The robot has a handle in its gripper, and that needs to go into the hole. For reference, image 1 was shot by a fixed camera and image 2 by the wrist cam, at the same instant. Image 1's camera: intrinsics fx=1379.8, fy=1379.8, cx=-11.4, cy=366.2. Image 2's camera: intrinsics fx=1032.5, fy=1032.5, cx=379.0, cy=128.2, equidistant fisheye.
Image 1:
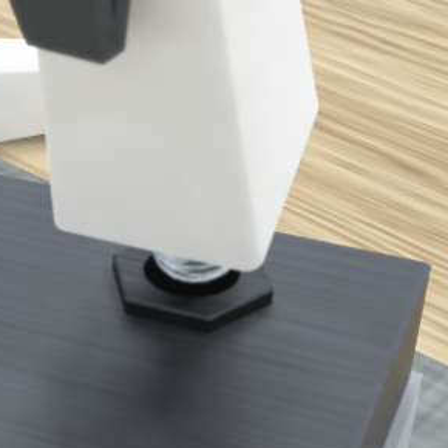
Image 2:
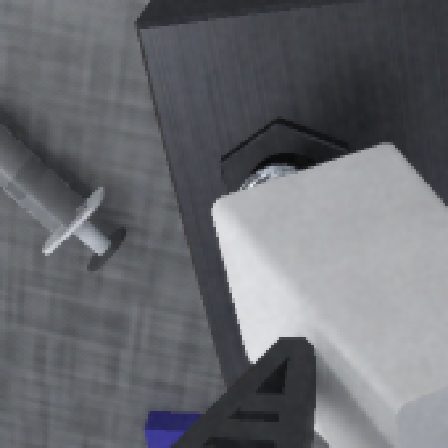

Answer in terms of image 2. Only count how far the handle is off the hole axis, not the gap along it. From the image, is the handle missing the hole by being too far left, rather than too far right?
Yes
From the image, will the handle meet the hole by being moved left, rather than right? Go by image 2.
No
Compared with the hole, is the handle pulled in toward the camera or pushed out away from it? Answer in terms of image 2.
Pushed out
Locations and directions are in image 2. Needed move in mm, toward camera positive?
0.9 mm
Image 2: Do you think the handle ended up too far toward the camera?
No
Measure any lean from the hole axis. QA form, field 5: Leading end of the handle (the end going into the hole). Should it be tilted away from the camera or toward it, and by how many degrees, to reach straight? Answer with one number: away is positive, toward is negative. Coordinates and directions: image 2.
-10°
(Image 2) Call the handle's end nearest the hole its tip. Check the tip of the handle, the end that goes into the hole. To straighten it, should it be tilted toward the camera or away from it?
Toward the camera
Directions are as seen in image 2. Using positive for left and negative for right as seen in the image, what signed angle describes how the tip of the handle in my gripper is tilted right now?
25°
